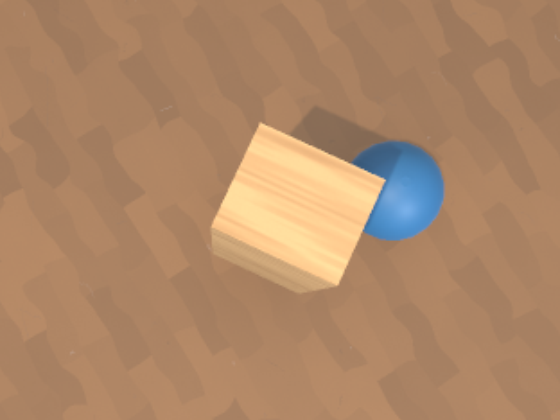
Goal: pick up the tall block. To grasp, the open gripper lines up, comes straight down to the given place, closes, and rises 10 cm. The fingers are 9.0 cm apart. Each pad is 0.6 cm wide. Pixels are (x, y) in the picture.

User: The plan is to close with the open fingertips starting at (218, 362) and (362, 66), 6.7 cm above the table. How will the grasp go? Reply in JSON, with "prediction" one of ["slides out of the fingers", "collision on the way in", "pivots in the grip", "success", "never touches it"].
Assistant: {"prediction": "success"}
